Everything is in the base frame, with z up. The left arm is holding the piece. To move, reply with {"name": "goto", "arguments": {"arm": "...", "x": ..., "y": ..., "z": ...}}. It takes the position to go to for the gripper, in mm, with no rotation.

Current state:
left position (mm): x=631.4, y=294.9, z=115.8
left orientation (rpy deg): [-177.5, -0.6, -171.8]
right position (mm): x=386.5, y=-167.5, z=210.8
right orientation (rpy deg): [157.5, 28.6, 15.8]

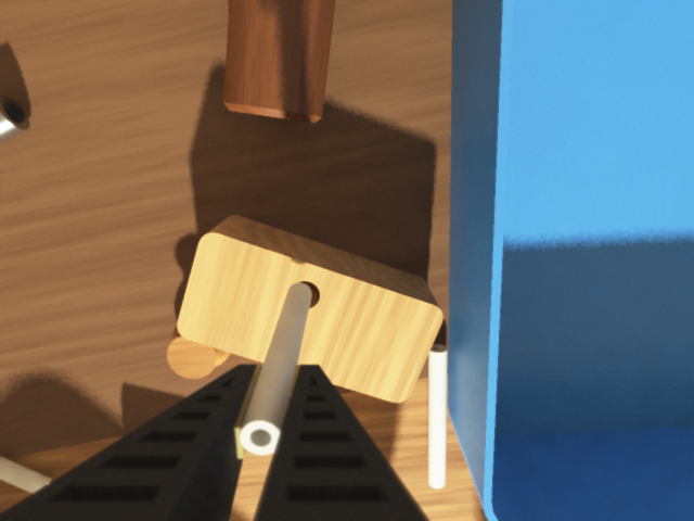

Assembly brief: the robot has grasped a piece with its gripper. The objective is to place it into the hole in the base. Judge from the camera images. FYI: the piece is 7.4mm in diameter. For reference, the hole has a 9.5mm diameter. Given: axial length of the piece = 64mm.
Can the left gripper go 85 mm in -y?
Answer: {"name": "goto", "arguments": {"arm": "left", "x": 631.4, "y": 209.9, "z": 115.8}}
